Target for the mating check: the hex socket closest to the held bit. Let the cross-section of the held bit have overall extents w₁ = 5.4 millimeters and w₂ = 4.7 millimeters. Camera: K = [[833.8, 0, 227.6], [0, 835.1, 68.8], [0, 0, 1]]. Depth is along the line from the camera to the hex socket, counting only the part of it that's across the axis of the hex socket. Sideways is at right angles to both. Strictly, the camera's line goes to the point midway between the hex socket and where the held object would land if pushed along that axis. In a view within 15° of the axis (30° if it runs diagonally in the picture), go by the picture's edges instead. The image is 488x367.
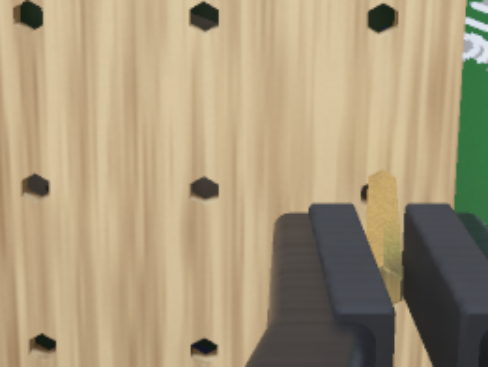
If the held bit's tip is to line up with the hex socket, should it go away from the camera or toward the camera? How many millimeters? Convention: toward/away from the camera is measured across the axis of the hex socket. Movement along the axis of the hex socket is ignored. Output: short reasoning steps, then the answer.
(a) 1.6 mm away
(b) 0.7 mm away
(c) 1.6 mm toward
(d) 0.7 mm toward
Tip at [382, 184], hex socket at [375, 195]
Gap along the axis ≈ 0.5 mm
Pushed straight in, it lands at [381, 183]
Its miss has a component of 9.1 px toward the camera
Scale that way ≈ 5.52 px/mm
Offset = 9.1 / 5.52 = 1.6 mm
Answer: a

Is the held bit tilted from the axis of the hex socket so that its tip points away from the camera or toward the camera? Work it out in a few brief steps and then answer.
Tip at [382, 184]
30 mm back along its center line: [382, 239]
If it were straight, that would be at [412, 256]
The difference has a component of 25.2 px toward the camera
At about 6.88 px/mm, that's 25.2 / 6.88 = 3.7 mm
Its back end leans asin(3.7 / 30) = 7° that way, so its tip points away from the camera
Answer: Away

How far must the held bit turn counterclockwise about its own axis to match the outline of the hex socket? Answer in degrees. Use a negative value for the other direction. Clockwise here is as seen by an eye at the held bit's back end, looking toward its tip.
0

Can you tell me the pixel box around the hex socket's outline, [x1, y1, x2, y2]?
[360, 180, 390, 210]

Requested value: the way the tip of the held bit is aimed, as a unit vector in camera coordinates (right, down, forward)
[0.18, -0.12, 0.98]

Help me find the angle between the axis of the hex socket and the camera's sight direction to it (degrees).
21
